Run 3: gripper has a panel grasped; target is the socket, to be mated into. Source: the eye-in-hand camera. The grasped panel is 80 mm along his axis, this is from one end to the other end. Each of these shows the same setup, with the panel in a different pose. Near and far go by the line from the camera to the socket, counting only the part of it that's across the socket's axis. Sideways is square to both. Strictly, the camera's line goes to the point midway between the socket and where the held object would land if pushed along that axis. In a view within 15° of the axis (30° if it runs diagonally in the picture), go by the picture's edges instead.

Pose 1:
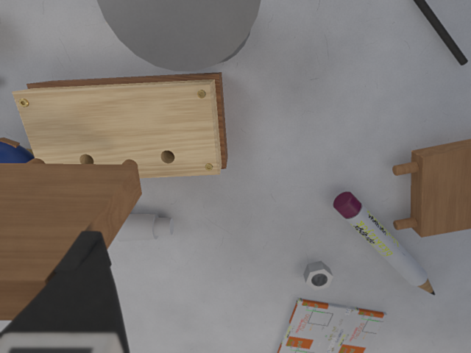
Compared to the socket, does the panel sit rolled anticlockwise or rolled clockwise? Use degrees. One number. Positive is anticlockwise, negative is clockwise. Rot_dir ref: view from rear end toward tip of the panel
-4
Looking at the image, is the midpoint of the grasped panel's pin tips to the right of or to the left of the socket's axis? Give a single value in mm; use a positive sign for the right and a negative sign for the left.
-13.9
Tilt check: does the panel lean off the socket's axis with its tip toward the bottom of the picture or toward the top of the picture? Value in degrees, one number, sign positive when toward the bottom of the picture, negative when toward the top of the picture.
-4

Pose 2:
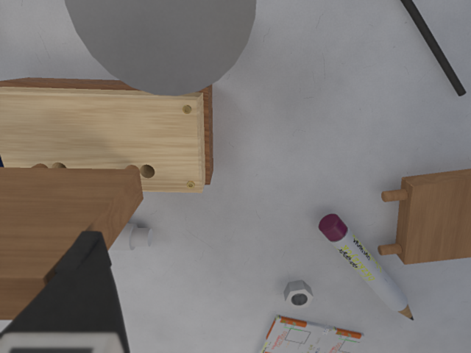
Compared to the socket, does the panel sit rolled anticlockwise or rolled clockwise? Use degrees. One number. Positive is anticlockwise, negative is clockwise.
1
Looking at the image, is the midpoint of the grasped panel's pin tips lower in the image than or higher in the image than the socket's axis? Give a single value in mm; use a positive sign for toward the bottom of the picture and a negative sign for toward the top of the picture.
-4.6
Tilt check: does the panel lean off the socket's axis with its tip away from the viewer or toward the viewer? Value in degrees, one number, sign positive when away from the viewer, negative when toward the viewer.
-1

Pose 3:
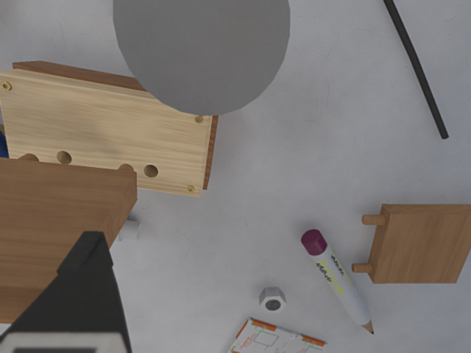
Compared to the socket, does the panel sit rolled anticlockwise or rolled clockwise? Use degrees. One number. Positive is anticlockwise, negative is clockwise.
2
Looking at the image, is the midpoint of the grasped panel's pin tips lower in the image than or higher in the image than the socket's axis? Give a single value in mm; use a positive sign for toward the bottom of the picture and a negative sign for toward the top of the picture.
-8.2
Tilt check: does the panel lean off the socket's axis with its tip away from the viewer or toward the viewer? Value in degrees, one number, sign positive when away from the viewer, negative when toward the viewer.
0
